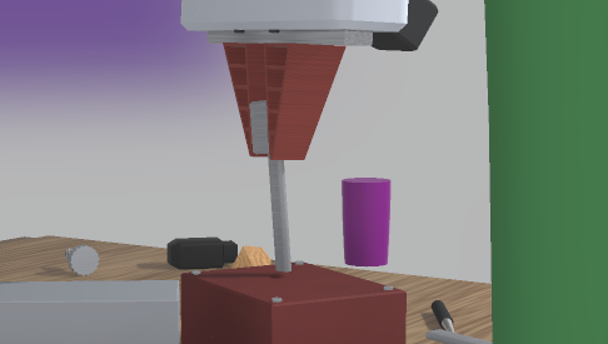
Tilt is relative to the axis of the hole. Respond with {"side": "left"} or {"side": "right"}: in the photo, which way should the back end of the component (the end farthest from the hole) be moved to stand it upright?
{"side": "right"}
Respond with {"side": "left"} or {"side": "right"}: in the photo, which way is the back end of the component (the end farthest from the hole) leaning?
{"side": "left"}
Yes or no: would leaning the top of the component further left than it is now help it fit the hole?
no
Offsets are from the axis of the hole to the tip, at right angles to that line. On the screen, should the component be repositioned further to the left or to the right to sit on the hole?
It should be repositioned further to the left.
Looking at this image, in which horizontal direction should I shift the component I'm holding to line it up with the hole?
To the left.
